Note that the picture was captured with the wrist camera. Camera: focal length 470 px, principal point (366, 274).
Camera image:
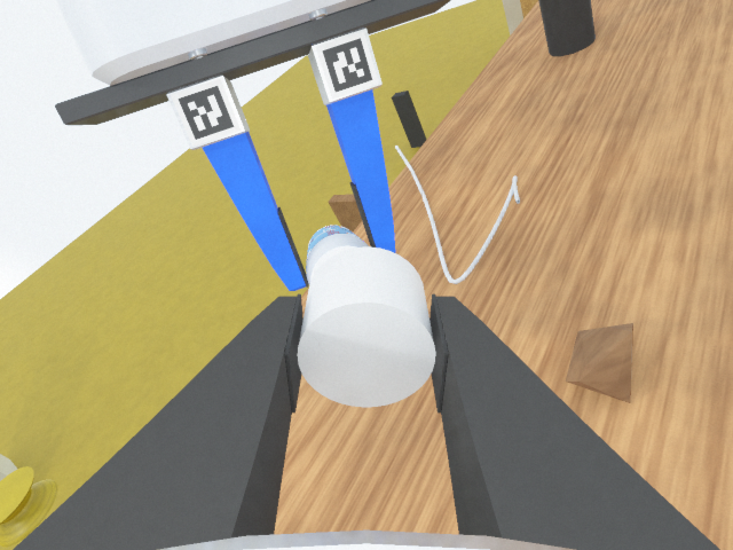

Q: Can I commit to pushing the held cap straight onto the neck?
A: No. Swing the held cap's back end 6° to the right and 23° toward the top of the picture, pivoting on its leading end. Move the held cap 2 mm to the left and 2 mm toward the bottom of the picture. Then slide it straight on.
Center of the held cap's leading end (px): (366, 297)
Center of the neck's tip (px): (347, 282)
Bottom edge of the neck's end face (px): (347, 316)
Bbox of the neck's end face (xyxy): [312, 247, 381, 316]
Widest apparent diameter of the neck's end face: 70 px
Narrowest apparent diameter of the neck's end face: 68 px
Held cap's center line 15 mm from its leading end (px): (366, 336)
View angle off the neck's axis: 11°
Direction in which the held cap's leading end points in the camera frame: [0.00, -0.53, 0.85]
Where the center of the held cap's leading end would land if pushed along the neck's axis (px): (354, 276)
